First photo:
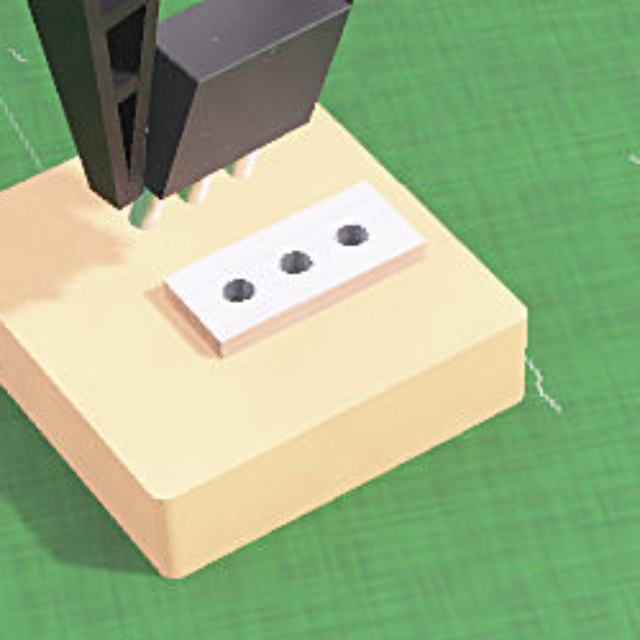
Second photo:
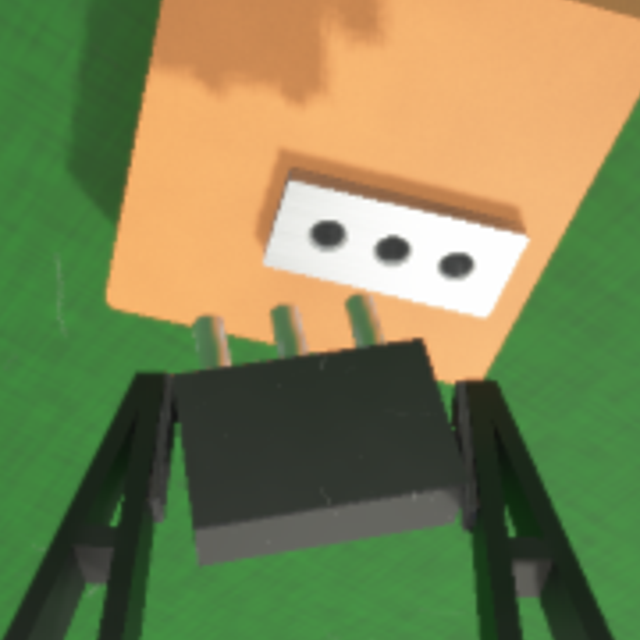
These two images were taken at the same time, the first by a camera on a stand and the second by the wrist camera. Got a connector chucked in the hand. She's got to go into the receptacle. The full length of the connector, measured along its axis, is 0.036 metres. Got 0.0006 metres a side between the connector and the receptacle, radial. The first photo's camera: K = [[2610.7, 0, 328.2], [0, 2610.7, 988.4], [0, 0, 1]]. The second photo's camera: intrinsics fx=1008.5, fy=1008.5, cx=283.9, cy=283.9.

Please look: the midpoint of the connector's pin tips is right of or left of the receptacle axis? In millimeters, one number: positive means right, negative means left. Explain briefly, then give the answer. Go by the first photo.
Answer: Leading end at (189, 194), receptacle at (294, 259)
Gap along the axis ≈ 23.6 mm
Pushed straight in, it lands at (200, 300)
Its miss has a component of 97.5 px left
Scale that way ≈ 5.7 px/mm
Offset = 97.5 / 5.7 = 17.1 mm
So: -17.1
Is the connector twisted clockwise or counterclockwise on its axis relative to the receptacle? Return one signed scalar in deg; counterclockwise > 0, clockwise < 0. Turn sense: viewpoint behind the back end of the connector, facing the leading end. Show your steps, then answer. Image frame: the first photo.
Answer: Across its leading end, its midline runs from (180, 186) to (199, 202)
Matched to the receptacle, that would run from (183, 185) to (196, 203)
So it's rolled about 15° counterclockwise
So: 15
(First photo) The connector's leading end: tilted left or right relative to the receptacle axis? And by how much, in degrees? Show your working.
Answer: Leading end at (189, 194)
30 mm back along its center line: (237, 49)
If it were straight, that would be at (175, 43)
The difference has a component of 61.3 px right
At about 6.35 px/mm, that's 61.3 / 6.35 = 9.7 mm
Its back end leans asin(9.7 / 30) = 19° that way, so its leading end points left
So: Left, 19 degrees
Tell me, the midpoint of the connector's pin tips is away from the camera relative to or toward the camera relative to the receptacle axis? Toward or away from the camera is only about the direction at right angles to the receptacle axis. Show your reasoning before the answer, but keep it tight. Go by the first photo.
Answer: The first photo: leading end at (189, 194), receptacle at (294, 259)
The second photo: leading end at (283, 311), receptacle at (392, 251)
Let g be the gap along the axis, d the offset away from the first photo's camera, and s the offset to the right in the first photo
s ≈ -17.1 mm
In the first photo it looks 11.4 mm out along the axis: 0.74 g + 0.67 d + 0.02 s = 11.4
In the second photo it looks 8.4 mm out along the axis: 0.62 g - 0.5 d + 0.61 s = 8.4
Solving: g = 23.5 mm, d = -8.5 mm
So: Toward
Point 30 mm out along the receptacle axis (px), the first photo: (287, 121)
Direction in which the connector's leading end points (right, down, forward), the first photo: [-0.29, 0.52, 0.81]
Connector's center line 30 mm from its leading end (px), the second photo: (322, 485)
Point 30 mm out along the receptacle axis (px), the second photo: (399, 370)
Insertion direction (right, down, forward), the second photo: [0.05, -0.64, 0.77]
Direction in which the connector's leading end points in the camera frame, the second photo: [-0.18, -0.79, 0.58]
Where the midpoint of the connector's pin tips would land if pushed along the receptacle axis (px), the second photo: (290, 222)
